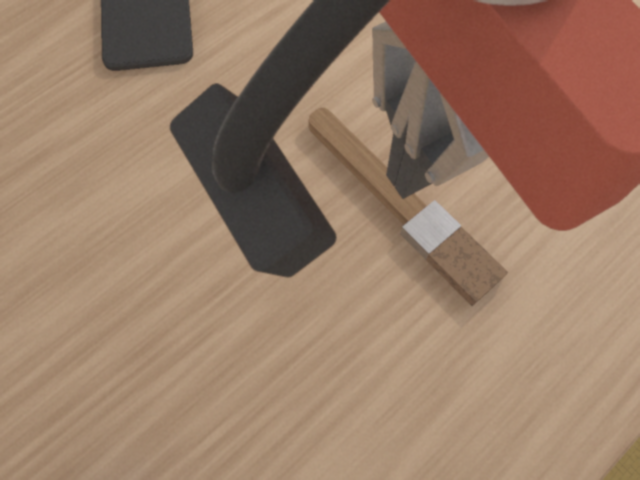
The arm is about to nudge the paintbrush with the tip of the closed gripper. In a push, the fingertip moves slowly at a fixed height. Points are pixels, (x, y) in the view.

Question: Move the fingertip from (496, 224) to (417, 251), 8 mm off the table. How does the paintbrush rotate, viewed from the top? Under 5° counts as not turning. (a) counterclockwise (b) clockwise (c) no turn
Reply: b
